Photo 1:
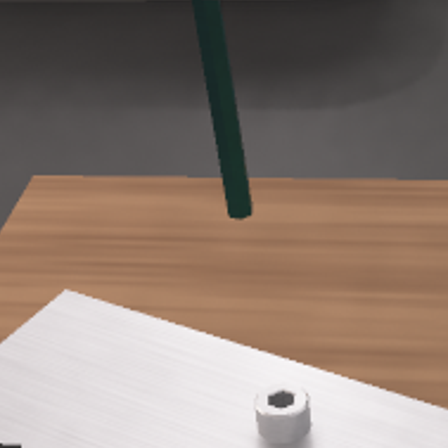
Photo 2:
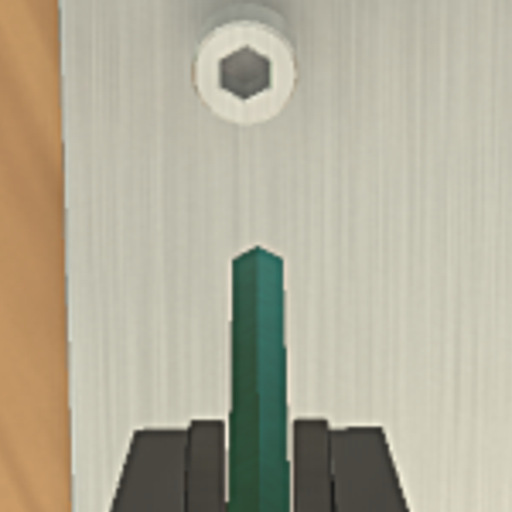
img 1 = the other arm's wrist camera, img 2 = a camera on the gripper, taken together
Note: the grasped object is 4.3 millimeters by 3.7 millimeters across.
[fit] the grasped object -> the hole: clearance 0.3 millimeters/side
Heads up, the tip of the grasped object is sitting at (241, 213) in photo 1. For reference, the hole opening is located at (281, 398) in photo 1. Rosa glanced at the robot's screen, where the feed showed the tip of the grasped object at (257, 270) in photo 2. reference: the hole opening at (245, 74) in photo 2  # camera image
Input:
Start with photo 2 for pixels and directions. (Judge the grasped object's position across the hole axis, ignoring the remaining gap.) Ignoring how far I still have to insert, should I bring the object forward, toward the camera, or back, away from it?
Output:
I should bring it forward.

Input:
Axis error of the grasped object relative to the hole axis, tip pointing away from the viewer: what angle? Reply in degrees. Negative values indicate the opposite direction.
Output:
-3

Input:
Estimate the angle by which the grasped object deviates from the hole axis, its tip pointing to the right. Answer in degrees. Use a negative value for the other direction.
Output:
-1

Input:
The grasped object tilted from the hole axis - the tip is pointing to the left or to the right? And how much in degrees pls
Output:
1° left
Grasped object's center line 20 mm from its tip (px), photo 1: (221, 98)
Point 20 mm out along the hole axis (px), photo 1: (272, 305)
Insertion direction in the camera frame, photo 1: [0.09, 0.77, 0.63]
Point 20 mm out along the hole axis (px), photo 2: (241, 149)
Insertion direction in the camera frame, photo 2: [0.00, -0.24, 0.97]
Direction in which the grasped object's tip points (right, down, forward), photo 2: [-0.01, -0.28, 0.96]
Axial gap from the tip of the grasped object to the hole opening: 37.7 mm
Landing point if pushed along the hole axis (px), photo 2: (262, 108)
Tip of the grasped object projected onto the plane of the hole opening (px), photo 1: (261, 398)
